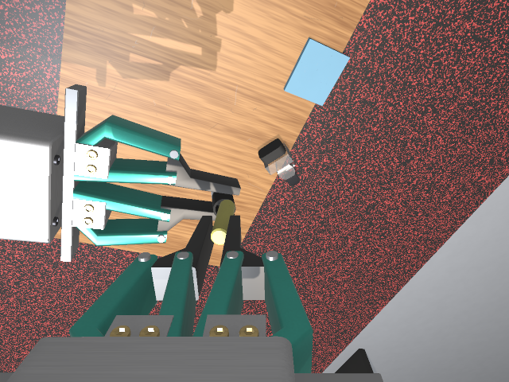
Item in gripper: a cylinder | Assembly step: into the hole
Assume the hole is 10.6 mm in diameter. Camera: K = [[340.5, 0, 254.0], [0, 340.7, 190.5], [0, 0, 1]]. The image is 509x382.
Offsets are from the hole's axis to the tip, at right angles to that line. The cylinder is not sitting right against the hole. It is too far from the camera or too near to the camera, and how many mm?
Too near to the camera, by 1.9 mm.

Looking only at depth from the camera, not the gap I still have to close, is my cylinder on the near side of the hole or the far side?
It's on the near side.

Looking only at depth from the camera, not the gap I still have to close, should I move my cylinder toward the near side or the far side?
Toward the far side.

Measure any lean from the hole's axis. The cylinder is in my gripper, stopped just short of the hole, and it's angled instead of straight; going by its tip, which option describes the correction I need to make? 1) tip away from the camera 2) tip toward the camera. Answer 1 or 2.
2

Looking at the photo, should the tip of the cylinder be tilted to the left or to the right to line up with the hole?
To the left.

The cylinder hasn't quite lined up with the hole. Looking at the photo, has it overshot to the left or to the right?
It has overshot to the right.
